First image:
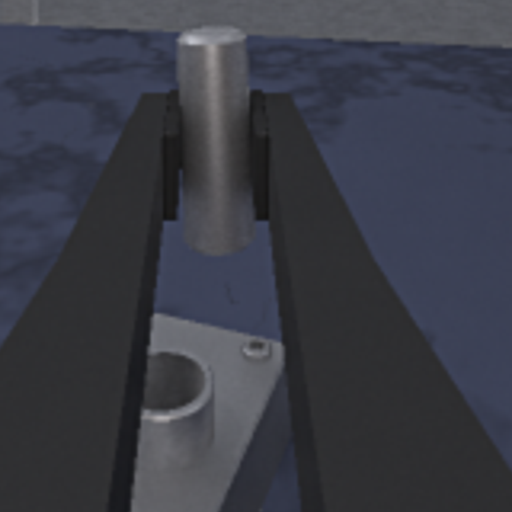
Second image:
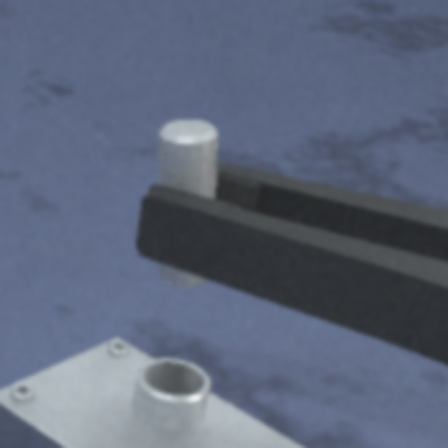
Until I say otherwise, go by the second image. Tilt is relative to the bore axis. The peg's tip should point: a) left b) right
a
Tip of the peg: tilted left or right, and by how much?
Right by 8°
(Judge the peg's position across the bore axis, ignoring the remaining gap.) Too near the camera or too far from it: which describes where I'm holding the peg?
Too far from it.
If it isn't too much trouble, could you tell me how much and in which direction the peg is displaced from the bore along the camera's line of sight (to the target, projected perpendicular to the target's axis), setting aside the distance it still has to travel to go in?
10.5 mm away from the camera
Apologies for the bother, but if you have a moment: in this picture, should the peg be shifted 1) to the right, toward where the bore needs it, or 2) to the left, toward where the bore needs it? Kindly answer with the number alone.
1
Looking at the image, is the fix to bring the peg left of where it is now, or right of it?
The fix is to bring it right.
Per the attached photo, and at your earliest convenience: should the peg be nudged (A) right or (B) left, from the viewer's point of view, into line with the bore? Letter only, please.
A
